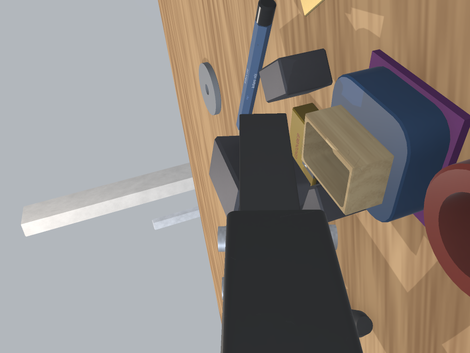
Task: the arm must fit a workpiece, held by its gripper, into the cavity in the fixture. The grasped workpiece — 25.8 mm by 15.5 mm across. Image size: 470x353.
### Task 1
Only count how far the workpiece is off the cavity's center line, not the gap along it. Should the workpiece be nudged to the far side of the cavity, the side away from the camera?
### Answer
Yes

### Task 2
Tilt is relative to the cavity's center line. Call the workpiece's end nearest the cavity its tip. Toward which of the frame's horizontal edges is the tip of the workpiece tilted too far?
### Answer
Toward the bottom edge

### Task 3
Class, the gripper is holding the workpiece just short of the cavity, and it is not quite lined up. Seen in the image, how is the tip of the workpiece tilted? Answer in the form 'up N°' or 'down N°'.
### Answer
down 11°

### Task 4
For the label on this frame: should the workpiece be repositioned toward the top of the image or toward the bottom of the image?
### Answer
Top

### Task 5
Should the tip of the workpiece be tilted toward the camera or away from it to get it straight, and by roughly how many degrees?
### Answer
Toward the camera, 5°

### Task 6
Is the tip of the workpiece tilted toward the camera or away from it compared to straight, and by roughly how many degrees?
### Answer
Away from the camera, 5°

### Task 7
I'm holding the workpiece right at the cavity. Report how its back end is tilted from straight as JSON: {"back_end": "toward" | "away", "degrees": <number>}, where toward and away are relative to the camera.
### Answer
{"back_end": "toward", "degrees": 5}
